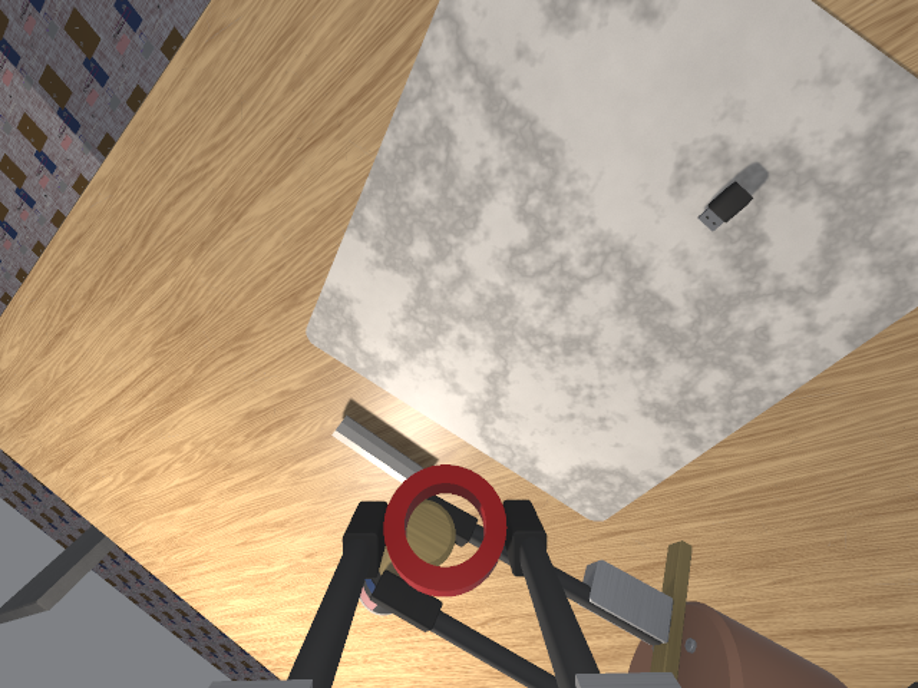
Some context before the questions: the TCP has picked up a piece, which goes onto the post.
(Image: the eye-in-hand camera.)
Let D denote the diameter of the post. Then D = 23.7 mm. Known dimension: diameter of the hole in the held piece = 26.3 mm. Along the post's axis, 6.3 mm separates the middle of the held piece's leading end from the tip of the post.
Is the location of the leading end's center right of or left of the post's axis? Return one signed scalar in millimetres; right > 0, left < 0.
6
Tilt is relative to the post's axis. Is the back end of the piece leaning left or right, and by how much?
Left, 12.1°
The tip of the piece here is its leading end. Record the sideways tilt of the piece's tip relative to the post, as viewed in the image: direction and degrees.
Right, 12.1°
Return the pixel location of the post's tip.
(423, 532)
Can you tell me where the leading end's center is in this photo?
(445, 531)
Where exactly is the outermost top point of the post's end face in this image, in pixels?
(425, 503)
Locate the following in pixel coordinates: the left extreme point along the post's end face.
(395, 530)
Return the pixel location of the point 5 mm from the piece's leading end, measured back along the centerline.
(445, 527)
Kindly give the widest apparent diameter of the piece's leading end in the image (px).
122
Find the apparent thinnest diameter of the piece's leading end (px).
116
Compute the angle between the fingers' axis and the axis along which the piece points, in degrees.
41.2
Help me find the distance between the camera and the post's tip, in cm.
17.3 cm
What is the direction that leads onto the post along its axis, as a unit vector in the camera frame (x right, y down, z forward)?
[-0.23, 0.56, 0.80]
